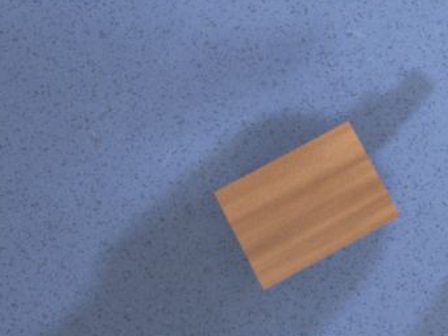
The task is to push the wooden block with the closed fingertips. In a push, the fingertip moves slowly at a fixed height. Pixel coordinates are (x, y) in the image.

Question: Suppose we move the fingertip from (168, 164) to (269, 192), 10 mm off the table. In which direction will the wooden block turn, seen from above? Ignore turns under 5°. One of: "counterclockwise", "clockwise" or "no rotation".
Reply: counterclockwise
